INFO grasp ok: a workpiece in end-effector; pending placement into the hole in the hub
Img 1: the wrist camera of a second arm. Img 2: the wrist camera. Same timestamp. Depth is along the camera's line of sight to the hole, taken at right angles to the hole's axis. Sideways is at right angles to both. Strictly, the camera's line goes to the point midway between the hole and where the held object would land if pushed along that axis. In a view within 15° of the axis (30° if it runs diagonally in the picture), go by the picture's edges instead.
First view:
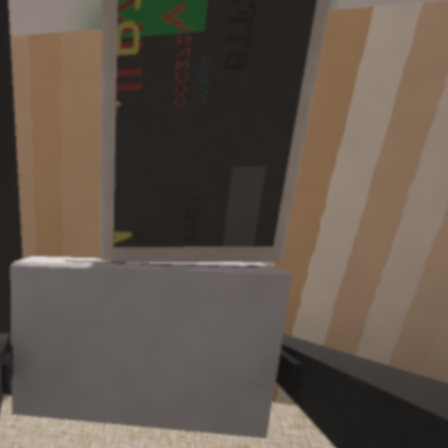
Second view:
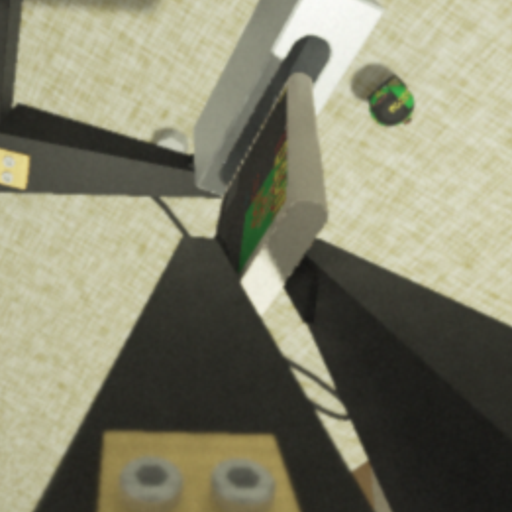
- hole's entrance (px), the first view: (157, 263)
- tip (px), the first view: (187, 258)
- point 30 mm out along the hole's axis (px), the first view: (164, 169)
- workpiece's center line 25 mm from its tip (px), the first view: (194, 181)
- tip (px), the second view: (264, 145)
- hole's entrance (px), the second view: (272, 118)
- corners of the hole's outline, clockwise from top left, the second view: (301, 29), (338, 46), (247, 193), (215, 180)
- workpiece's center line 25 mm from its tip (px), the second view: (261, 171)
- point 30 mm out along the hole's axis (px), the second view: (283, 156)
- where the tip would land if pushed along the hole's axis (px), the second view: (263, 143)
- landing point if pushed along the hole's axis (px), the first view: (187, 263)
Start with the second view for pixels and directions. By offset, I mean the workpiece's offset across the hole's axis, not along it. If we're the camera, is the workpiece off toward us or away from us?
away from us
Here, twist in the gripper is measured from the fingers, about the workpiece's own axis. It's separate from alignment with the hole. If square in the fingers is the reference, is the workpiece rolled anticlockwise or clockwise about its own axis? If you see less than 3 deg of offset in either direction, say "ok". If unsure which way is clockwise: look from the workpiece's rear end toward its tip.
clockwise
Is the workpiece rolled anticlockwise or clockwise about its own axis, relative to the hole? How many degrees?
1 deg anticlockwise
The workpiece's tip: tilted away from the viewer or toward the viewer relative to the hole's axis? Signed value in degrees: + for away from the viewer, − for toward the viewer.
8
